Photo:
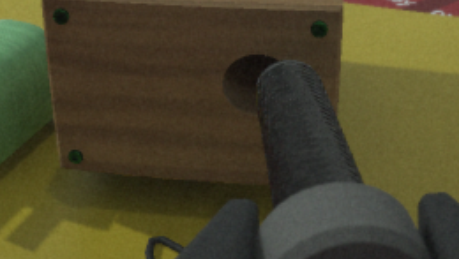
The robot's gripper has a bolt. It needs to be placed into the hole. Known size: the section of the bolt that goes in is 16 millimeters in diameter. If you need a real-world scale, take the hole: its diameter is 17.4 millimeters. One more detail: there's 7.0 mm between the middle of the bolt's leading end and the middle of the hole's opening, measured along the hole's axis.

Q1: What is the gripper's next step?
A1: Swing the bolt's tail end 7° left and 7° away from the camera, pivoting on its tip. Move the bolt 7.2 mm left and 3.7 mm away from the camera. Then push it straight in.
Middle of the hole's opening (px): (258, 86)
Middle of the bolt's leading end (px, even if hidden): (288, 89)
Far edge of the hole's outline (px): (255, 116)
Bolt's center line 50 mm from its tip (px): (319, 199)
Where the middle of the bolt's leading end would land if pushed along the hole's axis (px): (289, 76)
